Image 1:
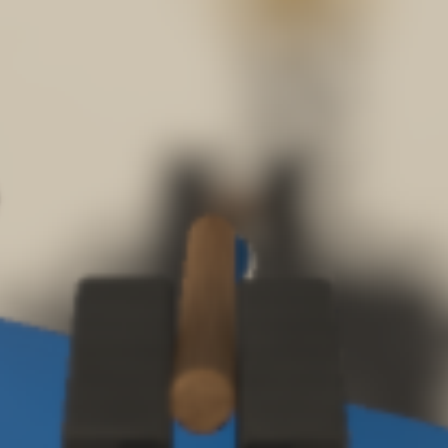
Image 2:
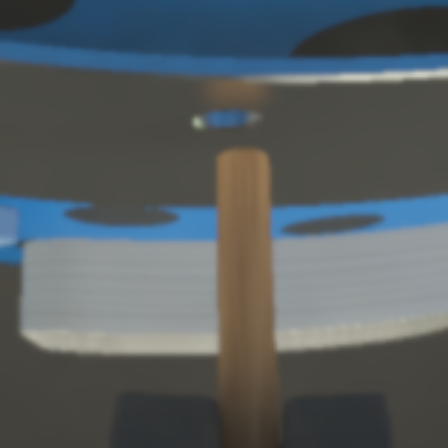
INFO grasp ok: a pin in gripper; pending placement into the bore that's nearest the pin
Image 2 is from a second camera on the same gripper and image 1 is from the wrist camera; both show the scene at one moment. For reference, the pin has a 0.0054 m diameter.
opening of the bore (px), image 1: [224, 260]
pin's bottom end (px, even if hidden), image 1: [212, 237]
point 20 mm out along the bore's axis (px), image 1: [215, 304]
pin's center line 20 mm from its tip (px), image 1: [208, 298]
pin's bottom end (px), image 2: [242, 155]
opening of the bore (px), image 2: [228, 121]
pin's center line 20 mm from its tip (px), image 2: [246, 333]
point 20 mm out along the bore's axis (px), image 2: [239, 304]
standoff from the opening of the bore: 3.0 mm
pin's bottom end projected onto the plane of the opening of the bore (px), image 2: [240, 129]
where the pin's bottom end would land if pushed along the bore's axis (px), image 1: [213, 232]
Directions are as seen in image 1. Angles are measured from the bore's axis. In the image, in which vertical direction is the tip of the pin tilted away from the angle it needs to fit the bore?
Up
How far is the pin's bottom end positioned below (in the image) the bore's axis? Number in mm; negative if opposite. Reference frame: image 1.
-3.2
